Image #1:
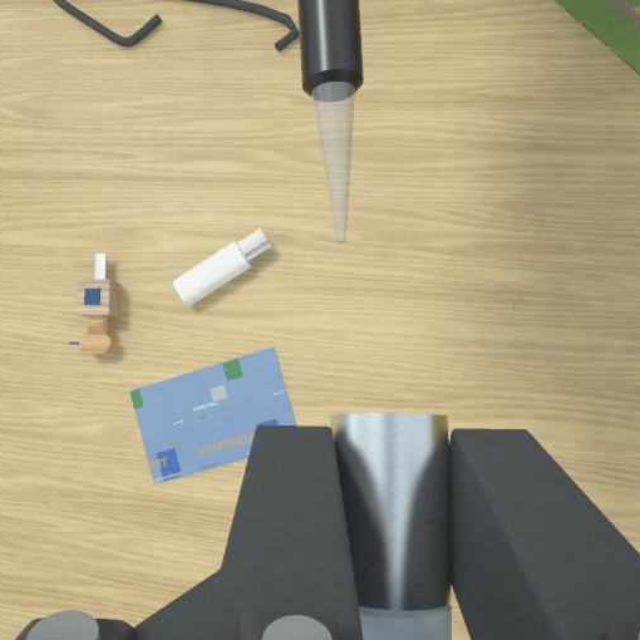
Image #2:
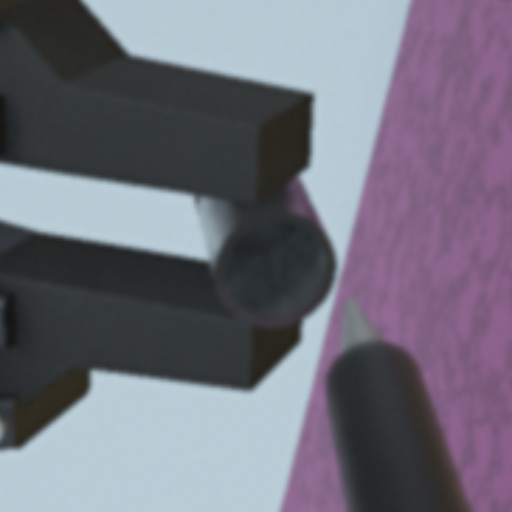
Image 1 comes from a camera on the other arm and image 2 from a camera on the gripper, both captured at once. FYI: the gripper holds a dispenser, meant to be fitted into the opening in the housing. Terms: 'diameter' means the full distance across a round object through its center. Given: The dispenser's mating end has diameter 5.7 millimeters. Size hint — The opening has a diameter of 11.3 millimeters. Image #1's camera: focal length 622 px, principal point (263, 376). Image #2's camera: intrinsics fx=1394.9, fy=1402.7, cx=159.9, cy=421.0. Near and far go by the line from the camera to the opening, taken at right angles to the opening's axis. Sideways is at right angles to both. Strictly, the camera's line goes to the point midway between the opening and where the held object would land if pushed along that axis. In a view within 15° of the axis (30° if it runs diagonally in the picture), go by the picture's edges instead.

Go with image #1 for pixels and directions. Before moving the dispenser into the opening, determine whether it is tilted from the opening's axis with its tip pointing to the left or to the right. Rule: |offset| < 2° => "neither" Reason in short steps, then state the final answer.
Tip at (341, 242)
30 mm back along its center line: (329, 15)
If it were straight, that would be at (342, 29)
The difference has a component of 12.2 px to the left
At about 7.52 px/mm, that's 12.2 / 7.52 = 1.6 mm
Its tail end leans asin(1.6 / 30) = 3° that way, so its tip points to the right
=> right
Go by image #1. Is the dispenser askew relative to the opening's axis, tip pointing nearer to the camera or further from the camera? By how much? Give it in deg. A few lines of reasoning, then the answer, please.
Tip at (341, 242)
30 mm back along its center line: (329, 15)
If it were straight, that would be at (342, 29)
The difference has a component of 15.7 px nearer to the camera
At about 4.98 px/mm, that's 15.7 / 4.98 = 3.2 mm
Its tail end leans asin(3.2 / 30) = 6° that way, so its tip points further from the camera
=> further, 6°
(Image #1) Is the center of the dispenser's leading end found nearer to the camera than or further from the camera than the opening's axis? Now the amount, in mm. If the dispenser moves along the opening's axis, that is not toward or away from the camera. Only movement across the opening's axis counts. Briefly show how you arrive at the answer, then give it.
Image #1: tip at (341, 242), opening at (388, 416)
Image #2: tip at (351, 304), opening at (275, 270)
Let g be the gap along the axis, d the offset away from image #1's camera, and s the offset to the right in image #1
s ≈ -5.8 mm
In image #1 it looks 22.8 mm out along the axis: 1.0 g - 0.05 d = 22.8
In image #2 it looks 5.7 mm across the axis (right is positive): 0.88 d - 0.48 s = 5.7
Solving: g = 23.0 mm, d = 3.3 mm
=> further, 3.3 mm
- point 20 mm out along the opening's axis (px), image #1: (387, 254)
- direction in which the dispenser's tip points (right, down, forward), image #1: [0.05, 1.00, -0.01]
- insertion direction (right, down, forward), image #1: [-0.02, 0.99, -0.11]
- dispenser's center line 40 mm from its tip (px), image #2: (401, 490)
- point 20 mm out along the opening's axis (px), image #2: (302, 344)
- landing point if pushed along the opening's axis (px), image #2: (314, 224)
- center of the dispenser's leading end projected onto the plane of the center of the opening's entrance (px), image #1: (340, 416)
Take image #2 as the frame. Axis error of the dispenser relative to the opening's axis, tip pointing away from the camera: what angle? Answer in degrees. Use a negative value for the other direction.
6
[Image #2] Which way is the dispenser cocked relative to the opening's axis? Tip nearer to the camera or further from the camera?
further
